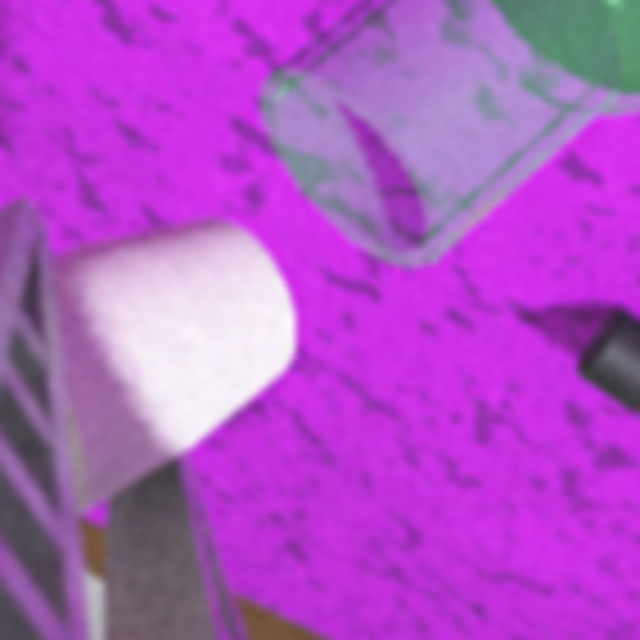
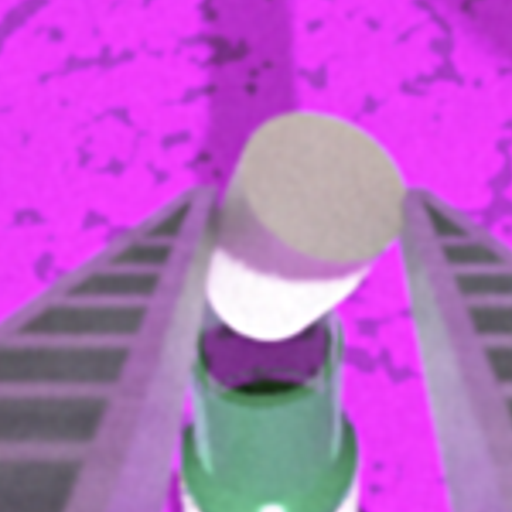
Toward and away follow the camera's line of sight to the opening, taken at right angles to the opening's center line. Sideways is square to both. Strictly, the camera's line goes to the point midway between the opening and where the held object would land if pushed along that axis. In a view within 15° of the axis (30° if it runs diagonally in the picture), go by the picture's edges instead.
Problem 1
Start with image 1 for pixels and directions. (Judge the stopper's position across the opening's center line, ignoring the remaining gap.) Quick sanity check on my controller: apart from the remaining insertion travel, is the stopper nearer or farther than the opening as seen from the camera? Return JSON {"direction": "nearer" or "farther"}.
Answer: {"direction": "nearer"}
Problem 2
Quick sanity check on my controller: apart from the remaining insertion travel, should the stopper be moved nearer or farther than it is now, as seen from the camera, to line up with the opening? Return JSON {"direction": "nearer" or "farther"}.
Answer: {"direction": "farther"}
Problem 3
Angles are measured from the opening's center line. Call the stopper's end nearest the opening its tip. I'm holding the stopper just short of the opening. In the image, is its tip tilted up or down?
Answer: Down
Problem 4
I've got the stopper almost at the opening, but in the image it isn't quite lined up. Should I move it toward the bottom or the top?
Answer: top
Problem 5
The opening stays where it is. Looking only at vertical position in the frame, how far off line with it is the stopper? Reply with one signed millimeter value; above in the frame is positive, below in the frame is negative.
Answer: -2.2 mm
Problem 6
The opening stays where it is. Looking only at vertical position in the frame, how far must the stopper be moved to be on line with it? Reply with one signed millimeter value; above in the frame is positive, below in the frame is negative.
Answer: +2.2 mm
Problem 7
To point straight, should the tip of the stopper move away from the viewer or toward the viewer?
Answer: toward
